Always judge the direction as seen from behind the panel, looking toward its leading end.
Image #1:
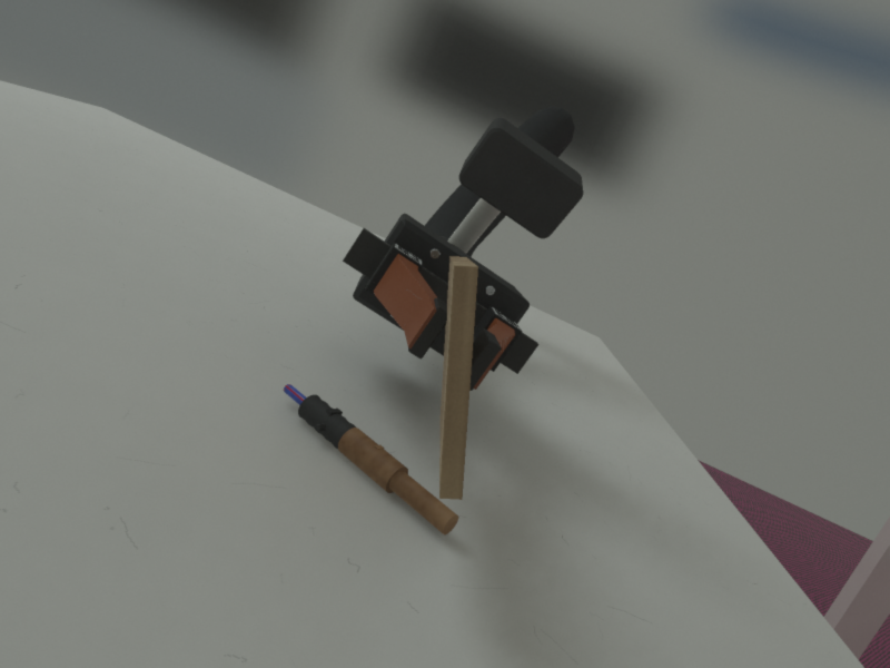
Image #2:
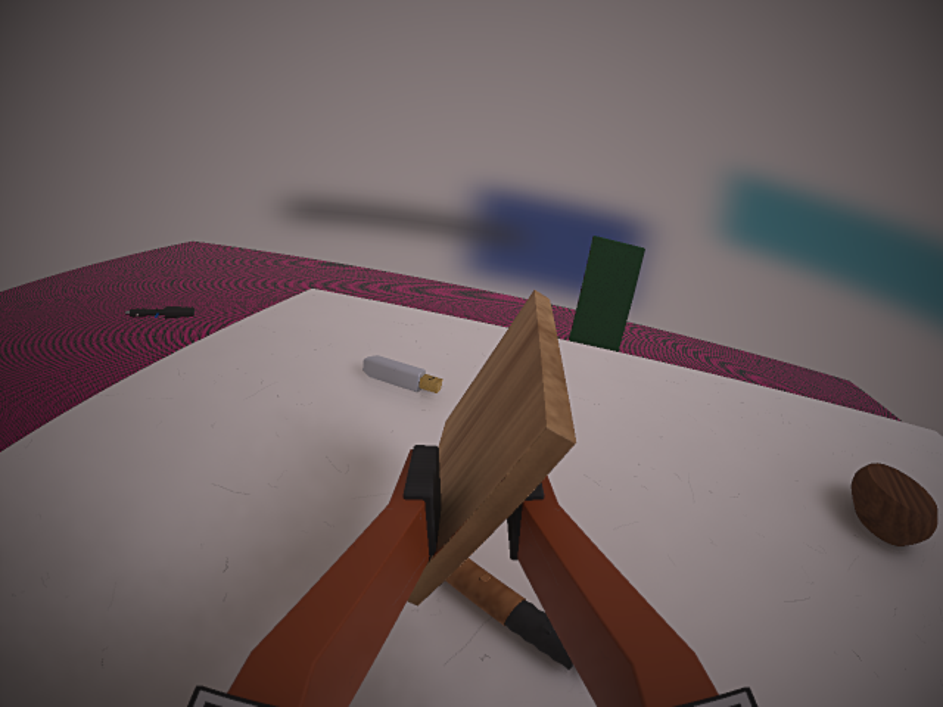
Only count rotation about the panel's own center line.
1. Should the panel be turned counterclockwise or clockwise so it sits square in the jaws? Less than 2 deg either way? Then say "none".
Counterclockwise

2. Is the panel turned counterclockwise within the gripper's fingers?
No
